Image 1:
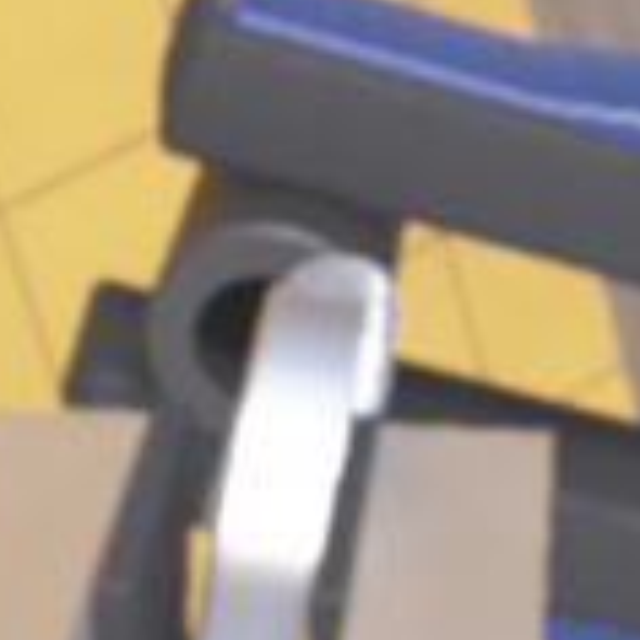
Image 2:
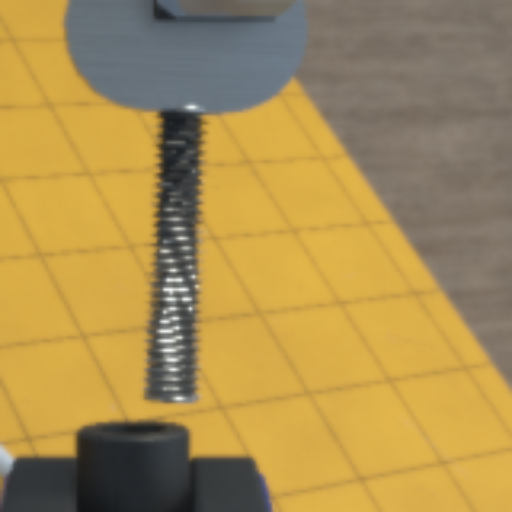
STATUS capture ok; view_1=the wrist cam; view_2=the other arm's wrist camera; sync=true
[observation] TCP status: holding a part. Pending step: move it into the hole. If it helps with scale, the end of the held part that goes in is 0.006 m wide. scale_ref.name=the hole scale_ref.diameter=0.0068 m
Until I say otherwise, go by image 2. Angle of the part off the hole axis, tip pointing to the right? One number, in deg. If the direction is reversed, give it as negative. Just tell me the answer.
-3
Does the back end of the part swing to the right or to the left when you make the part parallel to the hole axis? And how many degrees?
left, 3°
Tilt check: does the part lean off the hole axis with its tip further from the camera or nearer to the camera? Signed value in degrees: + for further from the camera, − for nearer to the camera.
-1
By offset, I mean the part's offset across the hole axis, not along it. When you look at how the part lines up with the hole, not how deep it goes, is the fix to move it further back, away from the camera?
Yes
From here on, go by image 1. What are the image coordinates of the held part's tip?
[338, 311]
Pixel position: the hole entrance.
[262, 340]
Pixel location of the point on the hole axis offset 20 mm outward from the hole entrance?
[216, 501]
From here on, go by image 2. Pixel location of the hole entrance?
[132, 428]
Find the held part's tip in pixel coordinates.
[170, 399]
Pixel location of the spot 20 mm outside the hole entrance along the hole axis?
[130, 234]
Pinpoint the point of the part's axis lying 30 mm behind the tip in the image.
[182, 102]
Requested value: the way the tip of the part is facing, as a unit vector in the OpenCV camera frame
[-0.04, 1.00, 0.03]
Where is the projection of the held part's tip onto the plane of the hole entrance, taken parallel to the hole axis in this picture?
[171, 432]
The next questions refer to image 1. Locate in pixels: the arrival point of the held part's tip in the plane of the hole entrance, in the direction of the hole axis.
[344, 288]
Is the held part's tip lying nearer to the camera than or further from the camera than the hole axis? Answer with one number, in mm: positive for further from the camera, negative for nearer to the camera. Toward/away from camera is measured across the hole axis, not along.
-3.7
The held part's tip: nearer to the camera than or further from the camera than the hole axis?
nearer
